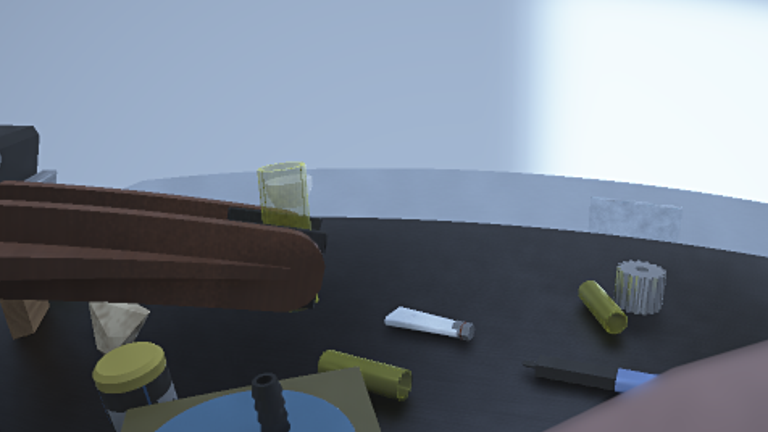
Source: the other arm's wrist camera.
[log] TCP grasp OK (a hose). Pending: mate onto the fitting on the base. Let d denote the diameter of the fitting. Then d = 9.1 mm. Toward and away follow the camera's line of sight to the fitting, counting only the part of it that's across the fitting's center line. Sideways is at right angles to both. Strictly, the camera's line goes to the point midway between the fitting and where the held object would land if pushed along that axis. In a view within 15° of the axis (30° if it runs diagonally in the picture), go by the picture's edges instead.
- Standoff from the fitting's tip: 20.8 mm
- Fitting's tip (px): x=264, y=379
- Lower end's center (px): x=296, y=303
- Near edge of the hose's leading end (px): x=298, y=311
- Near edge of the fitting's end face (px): x=265, y=386
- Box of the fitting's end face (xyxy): [252, 373, 276, 386]
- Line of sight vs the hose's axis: 67°
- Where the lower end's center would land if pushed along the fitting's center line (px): x=307, y=371
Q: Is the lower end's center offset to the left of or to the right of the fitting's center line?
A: Right
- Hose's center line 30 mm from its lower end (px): x=283, y=190
